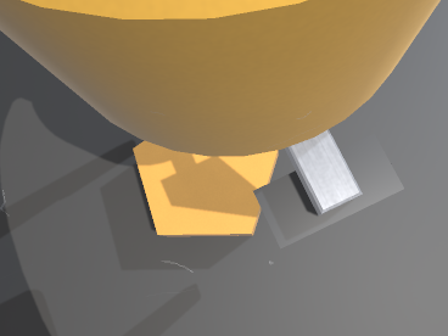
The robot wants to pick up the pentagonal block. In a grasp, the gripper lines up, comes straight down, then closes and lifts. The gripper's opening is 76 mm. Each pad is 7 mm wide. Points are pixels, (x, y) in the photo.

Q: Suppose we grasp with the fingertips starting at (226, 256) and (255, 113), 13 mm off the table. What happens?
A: It's held firmly, and lifts cleanly.
